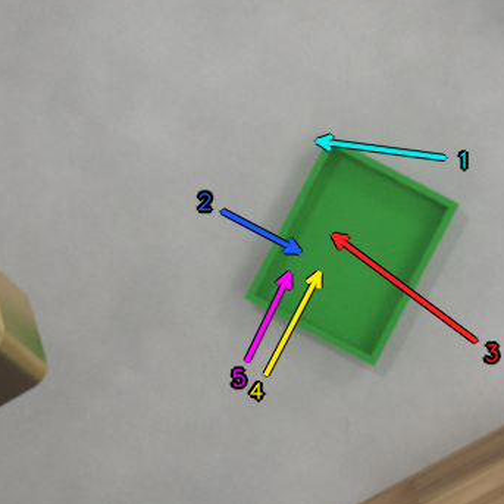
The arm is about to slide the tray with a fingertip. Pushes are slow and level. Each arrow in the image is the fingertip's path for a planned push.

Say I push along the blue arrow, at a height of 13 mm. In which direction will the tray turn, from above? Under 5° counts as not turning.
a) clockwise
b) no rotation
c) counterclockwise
c
